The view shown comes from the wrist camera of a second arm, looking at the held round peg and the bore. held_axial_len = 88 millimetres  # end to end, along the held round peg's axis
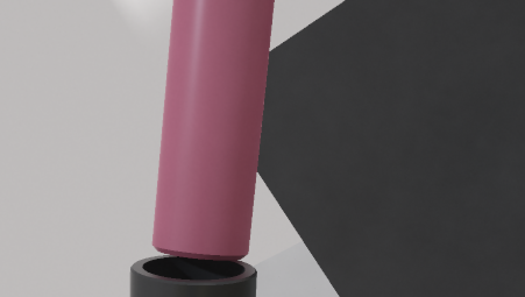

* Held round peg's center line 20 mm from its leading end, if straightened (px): [203, 152]

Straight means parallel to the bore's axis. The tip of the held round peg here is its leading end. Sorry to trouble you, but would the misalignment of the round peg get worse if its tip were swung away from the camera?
No

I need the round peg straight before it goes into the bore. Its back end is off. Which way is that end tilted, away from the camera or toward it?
Away from the camera.

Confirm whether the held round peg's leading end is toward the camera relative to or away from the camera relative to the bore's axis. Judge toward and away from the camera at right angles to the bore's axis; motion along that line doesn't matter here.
Away
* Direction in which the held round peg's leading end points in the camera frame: [-0.09, 0.99, 0.13]

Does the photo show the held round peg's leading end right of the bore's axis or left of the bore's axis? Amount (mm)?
1.1 mm right
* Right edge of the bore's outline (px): [245, 269]
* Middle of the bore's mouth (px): [193, 267]
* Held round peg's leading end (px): [199, 253]
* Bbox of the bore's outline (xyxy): [142, 256, 244, 280]
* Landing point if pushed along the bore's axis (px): [199, 259]
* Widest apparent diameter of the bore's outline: 103 px
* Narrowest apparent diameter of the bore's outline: 24 px
